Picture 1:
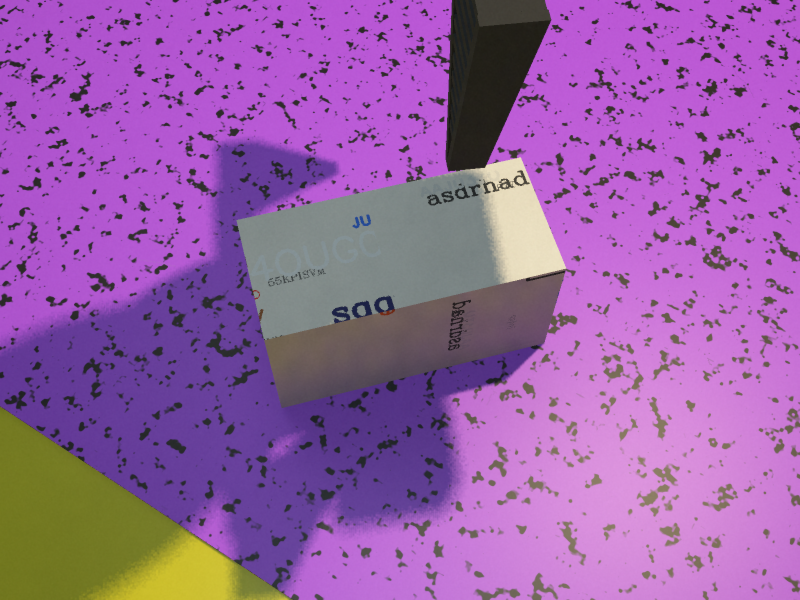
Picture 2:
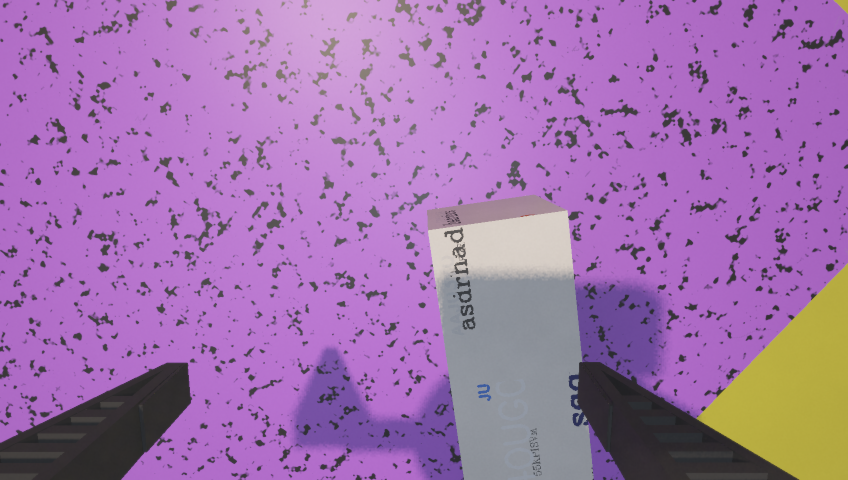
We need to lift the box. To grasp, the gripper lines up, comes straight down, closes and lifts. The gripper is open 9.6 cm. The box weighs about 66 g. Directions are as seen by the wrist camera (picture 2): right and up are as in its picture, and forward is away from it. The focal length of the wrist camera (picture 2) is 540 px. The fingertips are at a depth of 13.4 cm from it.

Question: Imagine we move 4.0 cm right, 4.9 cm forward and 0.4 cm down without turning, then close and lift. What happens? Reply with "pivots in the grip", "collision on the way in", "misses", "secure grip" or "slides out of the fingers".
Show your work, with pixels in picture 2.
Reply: Open fingertips: (370, 357) and (655, 357)
Their height above the table: 6.2 cm
Way in: clear.
Between the pads: nothing. They close 0.7 cm short of it.
Answer: misses

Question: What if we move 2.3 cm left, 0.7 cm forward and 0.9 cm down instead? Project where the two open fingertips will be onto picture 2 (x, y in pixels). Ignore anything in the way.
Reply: (112, 409) and (480, 408)

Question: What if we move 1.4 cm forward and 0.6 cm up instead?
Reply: (211, 347) and (563, 347)

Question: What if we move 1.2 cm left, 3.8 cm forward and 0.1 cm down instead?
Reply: (204, 355) and (507, 355)

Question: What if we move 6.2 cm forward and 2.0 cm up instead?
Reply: (264, 281) and (529, 280)

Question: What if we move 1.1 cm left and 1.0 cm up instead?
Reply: (143, 342) and (531, 342)

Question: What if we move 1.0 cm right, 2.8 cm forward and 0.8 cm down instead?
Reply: (264, 384) and (585, 384)
